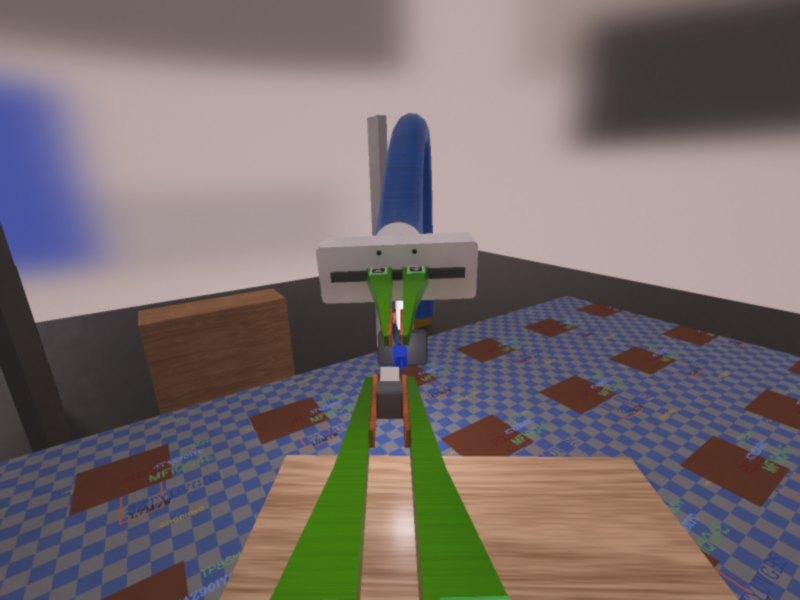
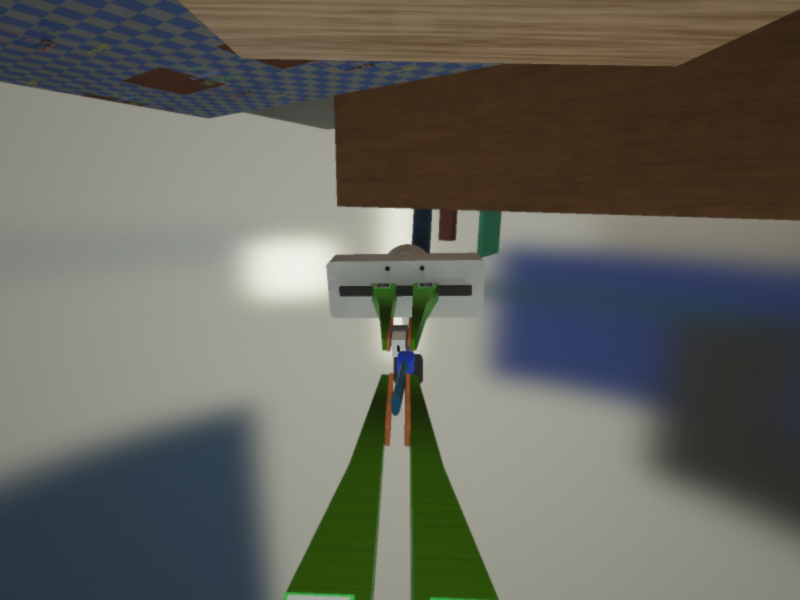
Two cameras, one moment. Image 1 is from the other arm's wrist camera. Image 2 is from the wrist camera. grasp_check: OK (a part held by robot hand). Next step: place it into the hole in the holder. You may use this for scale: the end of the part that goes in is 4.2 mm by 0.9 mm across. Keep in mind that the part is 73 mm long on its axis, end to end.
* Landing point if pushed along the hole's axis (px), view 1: x=404, y=392
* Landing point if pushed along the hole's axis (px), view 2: x=409, y=335
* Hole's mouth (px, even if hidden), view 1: x=389, y=377

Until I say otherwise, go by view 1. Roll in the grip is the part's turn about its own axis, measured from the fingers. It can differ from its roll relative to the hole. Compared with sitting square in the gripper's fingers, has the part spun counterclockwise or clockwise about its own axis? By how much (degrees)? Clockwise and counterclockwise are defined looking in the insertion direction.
Can't tell exactly from this view: probably between 23° clockwise and 11° counterclockwise. I'd look again from closer, or from another side.
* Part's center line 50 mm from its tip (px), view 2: x=400, y=383
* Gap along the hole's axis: 19.9 mm

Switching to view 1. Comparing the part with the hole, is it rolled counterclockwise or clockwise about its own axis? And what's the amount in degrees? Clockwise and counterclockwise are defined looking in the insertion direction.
Can't tell exactly from this view: somewhere between 7° clockwise and 27° counterclockwise. I'd look again from closer, or from another side.
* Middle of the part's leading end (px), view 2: x=408, y=349
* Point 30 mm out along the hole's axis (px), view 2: x=395, y=370
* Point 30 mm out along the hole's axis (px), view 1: x=389, y=348

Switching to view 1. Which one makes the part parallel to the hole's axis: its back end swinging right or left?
Right

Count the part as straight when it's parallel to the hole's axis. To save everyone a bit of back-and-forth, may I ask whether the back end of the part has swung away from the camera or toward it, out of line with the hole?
Away

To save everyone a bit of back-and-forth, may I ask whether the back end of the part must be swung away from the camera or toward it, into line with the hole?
Toward
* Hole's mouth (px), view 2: x=398, y=348
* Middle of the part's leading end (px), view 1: x=403, y=371

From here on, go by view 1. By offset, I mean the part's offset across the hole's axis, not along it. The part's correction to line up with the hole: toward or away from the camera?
Toward
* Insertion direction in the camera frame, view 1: [0.02, 0.37, -0.93]
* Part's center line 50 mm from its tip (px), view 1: x=397, y=339
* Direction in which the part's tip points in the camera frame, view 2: [0.10, -0.22, 0.97]

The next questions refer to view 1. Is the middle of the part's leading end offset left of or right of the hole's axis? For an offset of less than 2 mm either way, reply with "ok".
Right

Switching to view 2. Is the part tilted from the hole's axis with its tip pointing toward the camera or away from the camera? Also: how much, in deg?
Away, 6°
